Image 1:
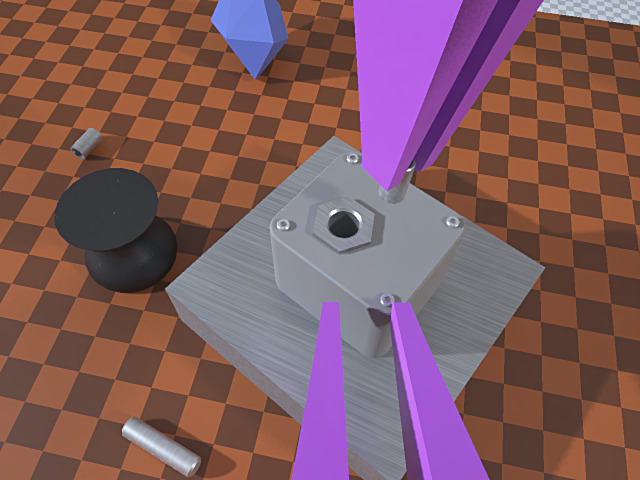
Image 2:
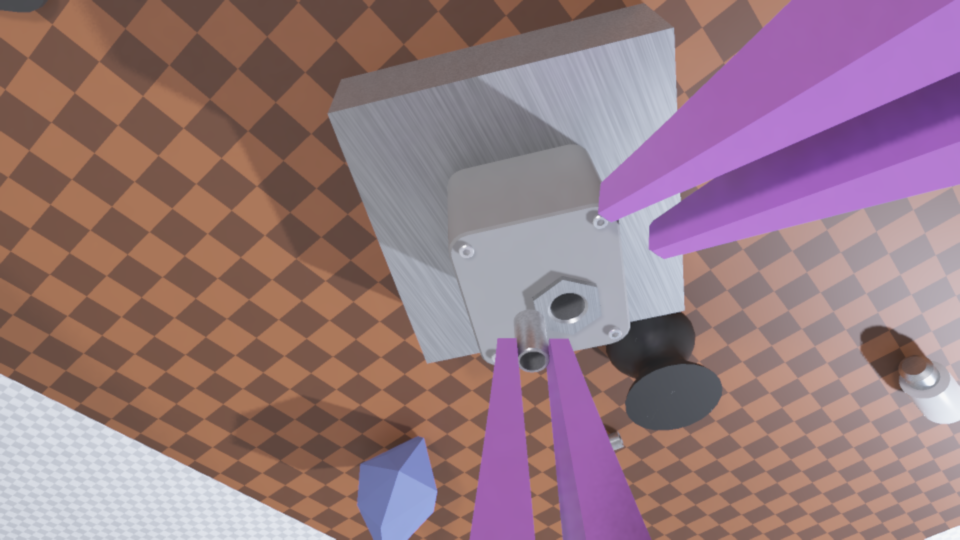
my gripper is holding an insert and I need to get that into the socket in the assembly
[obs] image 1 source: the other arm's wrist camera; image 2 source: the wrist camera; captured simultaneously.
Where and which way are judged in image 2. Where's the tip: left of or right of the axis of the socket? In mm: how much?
12.1 mm left

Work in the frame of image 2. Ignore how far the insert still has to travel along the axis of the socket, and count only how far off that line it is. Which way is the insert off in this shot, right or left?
It's off to the left.

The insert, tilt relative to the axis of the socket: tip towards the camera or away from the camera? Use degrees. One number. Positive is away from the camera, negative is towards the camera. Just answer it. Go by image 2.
1

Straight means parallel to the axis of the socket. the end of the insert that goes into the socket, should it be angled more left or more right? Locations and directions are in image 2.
left

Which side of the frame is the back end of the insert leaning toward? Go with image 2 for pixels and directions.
Left

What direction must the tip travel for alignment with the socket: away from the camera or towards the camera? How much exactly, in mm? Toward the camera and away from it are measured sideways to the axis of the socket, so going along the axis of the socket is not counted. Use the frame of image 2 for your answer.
9.4 mm away

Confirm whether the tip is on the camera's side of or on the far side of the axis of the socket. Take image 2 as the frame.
Camera's side

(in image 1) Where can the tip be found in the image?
(392, 192)

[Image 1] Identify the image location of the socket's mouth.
(344, 222)

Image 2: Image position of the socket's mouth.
(568, 308)

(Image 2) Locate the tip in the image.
(529, 321)

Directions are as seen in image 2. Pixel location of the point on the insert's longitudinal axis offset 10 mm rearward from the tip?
(531, 345)

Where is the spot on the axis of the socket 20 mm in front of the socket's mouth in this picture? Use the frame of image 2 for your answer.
(580, 353)

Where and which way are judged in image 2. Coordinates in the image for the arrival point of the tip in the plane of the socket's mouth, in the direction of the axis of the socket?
(524, 293)

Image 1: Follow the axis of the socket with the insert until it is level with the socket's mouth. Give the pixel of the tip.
(387, 215)

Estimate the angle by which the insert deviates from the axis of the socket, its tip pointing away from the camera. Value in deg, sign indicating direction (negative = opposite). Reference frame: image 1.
-2
